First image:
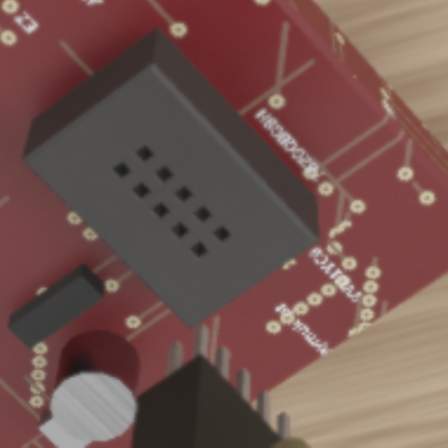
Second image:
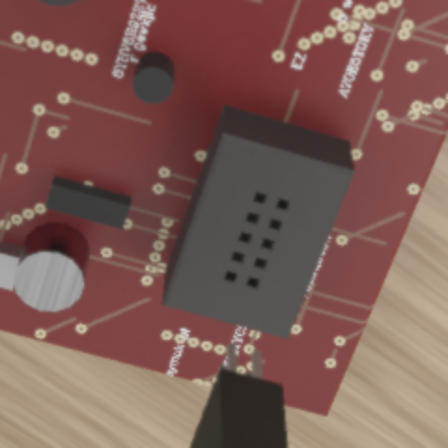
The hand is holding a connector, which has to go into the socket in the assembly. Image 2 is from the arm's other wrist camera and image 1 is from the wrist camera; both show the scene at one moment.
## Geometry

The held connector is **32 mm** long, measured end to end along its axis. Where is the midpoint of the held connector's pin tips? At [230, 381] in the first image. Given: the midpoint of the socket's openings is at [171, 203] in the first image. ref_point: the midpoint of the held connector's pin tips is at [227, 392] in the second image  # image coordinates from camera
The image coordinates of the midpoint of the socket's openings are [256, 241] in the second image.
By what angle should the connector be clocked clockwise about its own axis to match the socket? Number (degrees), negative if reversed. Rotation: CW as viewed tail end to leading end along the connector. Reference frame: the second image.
-1
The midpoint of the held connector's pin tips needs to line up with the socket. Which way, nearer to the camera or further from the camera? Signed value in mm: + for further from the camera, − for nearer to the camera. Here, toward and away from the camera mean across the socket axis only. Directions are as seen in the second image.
-8
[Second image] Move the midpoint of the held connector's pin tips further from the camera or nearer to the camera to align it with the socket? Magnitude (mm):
nearer, 8 mm
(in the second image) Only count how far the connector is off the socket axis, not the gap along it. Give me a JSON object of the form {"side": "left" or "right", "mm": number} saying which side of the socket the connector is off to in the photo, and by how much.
{"side": "left", "mm": 3}
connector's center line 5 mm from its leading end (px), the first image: [228, 425]
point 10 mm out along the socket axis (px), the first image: [165, 276]
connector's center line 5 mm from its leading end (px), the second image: [227, 426]
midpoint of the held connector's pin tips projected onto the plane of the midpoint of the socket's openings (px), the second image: [228, 305]
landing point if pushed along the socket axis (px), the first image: [232, 272]
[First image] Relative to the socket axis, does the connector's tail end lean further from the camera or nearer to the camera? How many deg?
nearer, 2°
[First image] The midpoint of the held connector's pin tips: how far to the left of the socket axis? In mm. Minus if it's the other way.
-6
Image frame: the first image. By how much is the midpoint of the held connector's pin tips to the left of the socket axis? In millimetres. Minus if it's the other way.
-6
